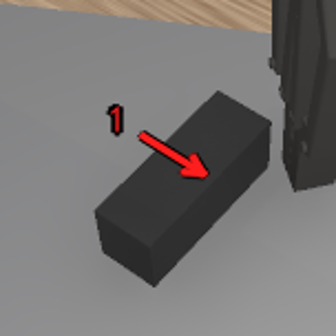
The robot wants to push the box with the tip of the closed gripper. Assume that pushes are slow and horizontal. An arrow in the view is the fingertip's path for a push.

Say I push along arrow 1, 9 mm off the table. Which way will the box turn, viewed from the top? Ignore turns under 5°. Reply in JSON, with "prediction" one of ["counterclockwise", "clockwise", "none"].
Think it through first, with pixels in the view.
The push goes from [142, 136] to [203, 173].
In the view, it goes mostly right.
The center of mass is at [186, 187]. Projected to the push's height, it's at [187, 194].
The push's line passes above the center of mass.
Pushing right, above the center of mass, turns it clockwise.
Answer: {"prediction": "clockwise"}
